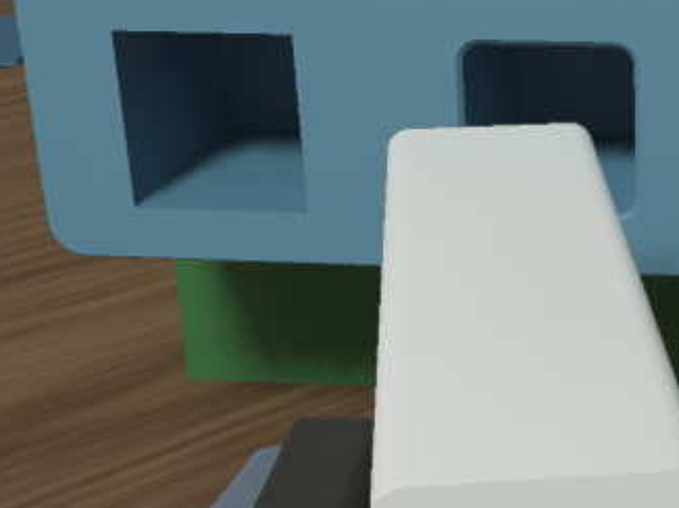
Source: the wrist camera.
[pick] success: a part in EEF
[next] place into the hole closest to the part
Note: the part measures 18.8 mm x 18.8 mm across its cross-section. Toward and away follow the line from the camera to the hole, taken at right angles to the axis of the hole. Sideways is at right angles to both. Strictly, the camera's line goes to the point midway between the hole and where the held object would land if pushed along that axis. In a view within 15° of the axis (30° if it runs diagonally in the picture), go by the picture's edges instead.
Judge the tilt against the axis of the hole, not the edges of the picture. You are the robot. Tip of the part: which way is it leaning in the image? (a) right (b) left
b
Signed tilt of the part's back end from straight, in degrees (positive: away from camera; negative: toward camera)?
-8°
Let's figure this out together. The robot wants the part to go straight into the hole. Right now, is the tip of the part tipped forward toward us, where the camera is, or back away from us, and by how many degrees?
Back away from us, 8 degrees.
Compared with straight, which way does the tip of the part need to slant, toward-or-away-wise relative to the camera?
Toward the camera
